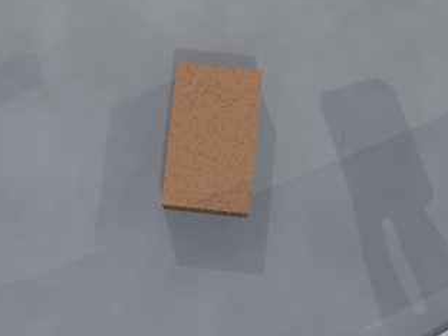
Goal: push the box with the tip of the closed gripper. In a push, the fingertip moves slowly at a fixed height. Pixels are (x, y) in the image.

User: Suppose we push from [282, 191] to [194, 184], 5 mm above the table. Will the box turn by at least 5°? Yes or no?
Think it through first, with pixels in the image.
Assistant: In the image, it goes mostly left.
The center of mass is at [212, 141].
The push's line passes below the center of mass.
Pushing left, below the center of mass, turns it clockwise.
Answer: Yes
